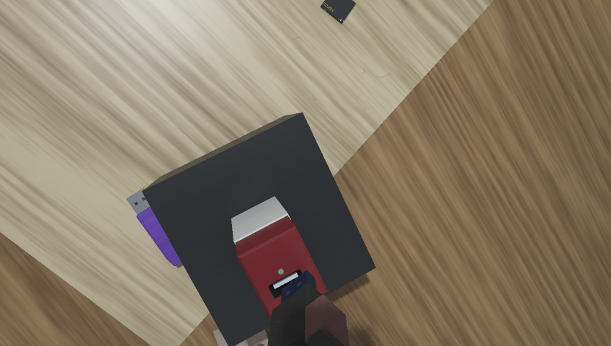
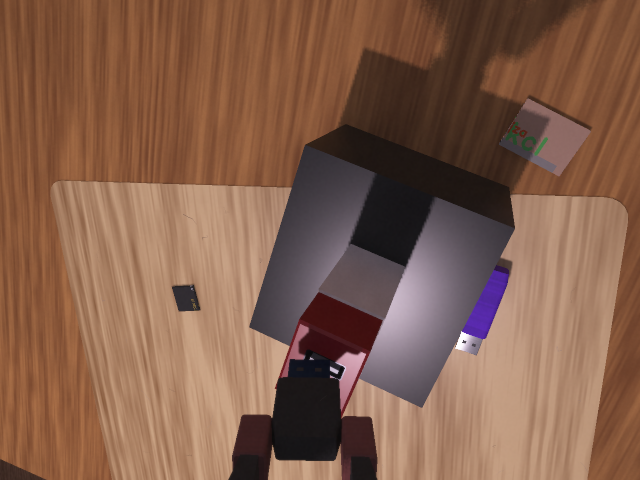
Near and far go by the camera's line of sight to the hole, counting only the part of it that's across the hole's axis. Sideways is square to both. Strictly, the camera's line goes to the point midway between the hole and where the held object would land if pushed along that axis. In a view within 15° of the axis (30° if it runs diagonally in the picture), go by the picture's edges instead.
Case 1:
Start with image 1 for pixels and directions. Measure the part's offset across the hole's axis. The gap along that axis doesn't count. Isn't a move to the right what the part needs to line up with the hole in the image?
No
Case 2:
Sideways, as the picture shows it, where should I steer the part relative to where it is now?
Further left
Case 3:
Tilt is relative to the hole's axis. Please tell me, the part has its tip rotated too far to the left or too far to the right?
Too far to the right.
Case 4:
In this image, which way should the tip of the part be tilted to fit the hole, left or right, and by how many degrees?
Left, 14.9 degrees
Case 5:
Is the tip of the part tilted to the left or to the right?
The tip is tilted to the right.
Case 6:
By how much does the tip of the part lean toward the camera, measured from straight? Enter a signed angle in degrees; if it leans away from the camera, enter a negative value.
7.5°
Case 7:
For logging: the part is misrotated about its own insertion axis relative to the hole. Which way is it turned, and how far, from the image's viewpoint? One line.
counterclockwise 17.6 degrees
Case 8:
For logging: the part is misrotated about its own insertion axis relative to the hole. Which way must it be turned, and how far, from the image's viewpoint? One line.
clockwise 17.6 degrees
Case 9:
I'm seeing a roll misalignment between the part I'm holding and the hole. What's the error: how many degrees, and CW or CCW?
17.6° CCW
